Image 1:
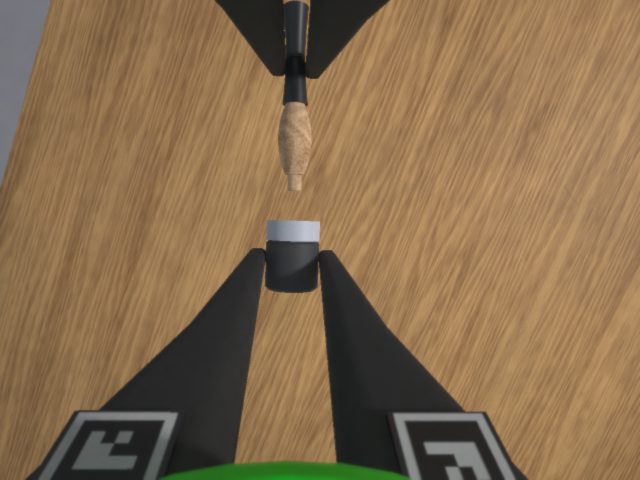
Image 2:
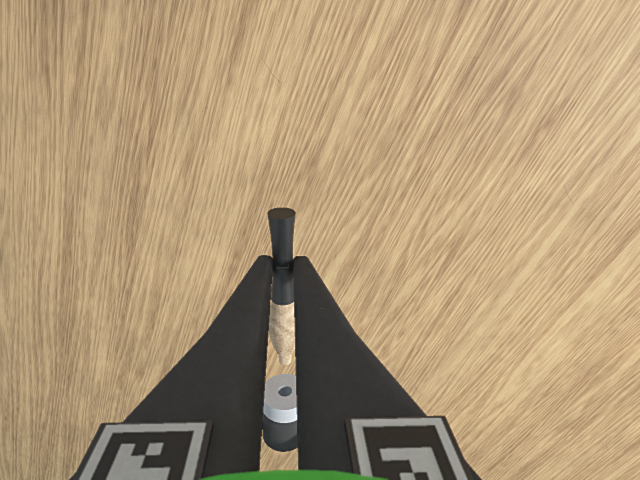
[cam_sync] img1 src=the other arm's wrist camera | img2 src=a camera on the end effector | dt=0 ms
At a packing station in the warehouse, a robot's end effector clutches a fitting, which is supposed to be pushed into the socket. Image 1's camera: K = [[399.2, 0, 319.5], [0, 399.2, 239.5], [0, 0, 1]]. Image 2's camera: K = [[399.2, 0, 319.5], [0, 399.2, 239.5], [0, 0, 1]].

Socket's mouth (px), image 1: (293, 220)
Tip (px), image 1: (294, 190)
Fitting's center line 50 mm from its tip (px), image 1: (295, 47)
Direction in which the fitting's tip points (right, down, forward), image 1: [-0.01, 1.00, 0.08]
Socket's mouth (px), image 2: (285, 390)
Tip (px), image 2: (285, 360)
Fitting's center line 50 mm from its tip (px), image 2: (282, 249)
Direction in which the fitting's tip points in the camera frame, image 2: [-0.02, 0.89, 0.46]
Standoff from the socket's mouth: 10.9 mm
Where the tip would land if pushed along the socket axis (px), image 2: (285, 381)
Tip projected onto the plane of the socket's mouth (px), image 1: (293, 220)
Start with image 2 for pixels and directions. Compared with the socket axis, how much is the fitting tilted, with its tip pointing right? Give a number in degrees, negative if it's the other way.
1
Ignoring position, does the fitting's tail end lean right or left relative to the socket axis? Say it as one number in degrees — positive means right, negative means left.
-1
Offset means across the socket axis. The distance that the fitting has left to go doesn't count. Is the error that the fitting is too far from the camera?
Yes
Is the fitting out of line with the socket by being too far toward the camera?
No
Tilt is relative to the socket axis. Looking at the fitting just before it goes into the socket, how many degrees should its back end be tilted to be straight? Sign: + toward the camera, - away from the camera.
-2°
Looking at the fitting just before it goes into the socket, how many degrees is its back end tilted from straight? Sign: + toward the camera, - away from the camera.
+2°
